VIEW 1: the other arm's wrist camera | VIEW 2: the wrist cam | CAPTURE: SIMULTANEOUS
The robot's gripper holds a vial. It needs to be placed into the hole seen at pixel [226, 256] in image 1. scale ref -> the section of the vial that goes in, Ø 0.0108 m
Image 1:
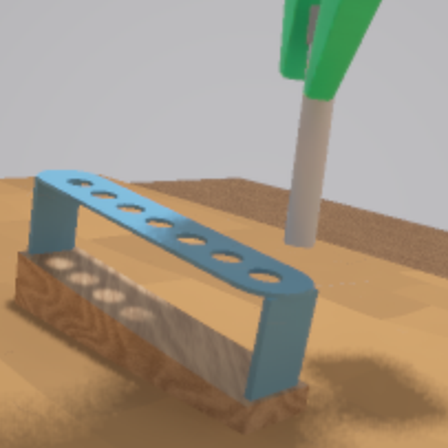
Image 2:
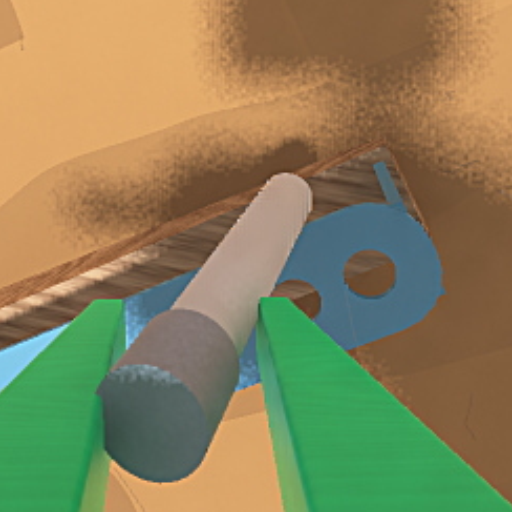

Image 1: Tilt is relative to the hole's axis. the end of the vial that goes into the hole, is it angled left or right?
right
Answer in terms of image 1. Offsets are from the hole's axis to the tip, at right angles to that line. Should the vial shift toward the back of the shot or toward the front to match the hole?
Toward the front
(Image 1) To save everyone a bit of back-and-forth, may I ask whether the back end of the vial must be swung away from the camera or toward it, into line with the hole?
Toward
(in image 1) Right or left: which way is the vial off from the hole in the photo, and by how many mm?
Right, 23.1 mm
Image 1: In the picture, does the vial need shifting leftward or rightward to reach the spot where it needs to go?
It needs shifting leftward.
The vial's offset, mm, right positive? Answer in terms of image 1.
23.1 mm
